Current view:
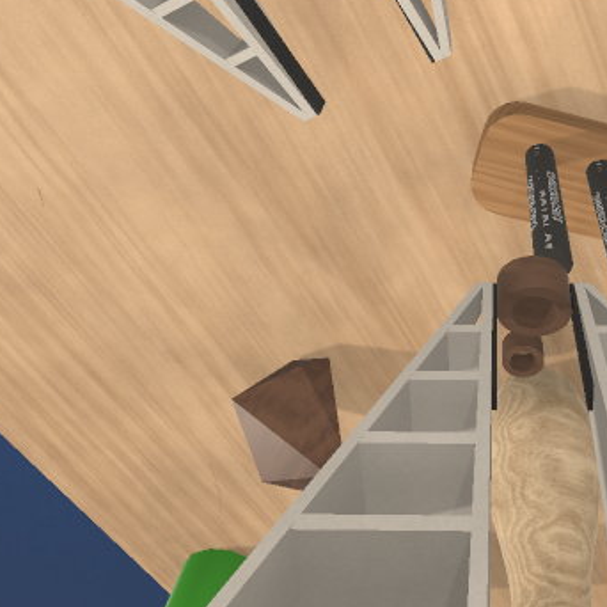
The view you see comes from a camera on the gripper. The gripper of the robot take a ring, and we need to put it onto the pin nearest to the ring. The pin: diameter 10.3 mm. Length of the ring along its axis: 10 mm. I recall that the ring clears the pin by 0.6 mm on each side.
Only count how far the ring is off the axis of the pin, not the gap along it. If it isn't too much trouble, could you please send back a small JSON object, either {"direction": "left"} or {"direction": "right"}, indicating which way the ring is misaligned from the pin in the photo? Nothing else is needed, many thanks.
{"direction": "left"}
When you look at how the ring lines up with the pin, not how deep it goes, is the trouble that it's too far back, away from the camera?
No
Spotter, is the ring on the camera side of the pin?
Yes
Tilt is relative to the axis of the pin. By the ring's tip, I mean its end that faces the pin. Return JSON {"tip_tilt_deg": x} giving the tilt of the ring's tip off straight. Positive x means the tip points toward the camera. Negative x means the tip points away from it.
{"tip_tilt_deg": 9.9}
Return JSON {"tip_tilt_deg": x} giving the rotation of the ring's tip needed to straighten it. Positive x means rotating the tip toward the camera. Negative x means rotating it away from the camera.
{"tip_tilt_deg": -9.9}
